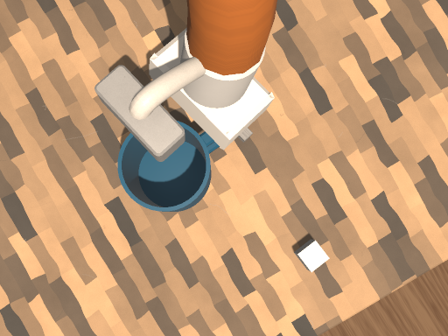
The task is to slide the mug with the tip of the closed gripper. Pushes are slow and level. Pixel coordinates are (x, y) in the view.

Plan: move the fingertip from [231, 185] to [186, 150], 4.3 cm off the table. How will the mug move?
It slides, and turns counterclockwise by about 40° (seen from above).
